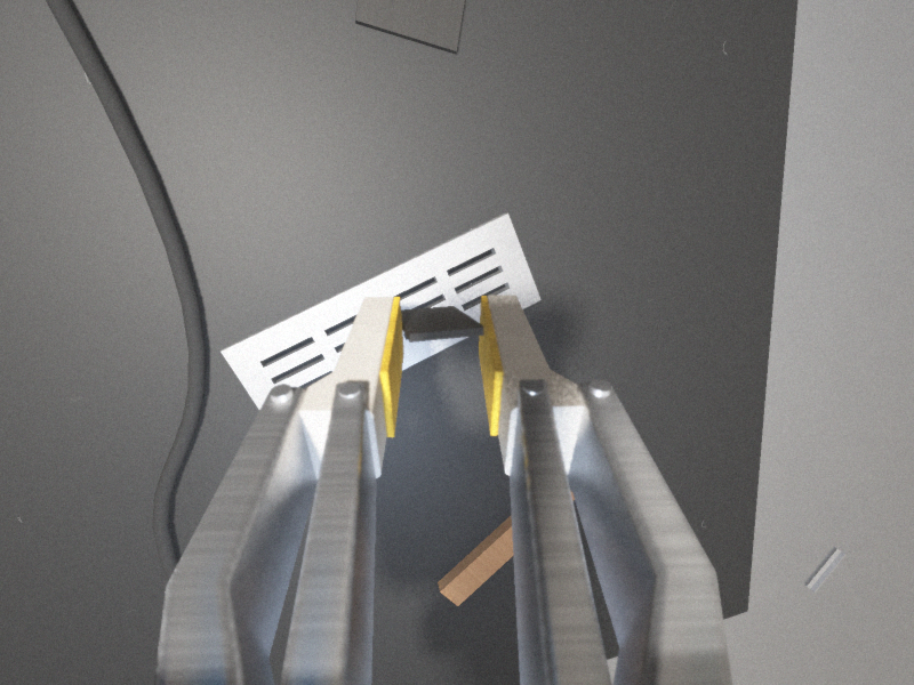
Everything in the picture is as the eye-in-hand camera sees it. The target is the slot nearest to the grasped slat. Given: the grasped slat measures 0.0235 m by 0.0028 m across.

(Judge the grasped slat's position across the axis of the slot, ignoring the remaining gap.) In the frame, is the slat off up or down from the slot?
up
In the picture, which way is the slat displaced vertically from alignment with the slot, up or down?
Up
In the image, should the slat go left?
No
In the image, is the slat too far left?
Yes
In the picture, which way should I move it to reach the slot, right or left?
right
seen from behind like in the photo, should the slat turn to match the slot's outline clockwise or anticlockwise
anticlockwise
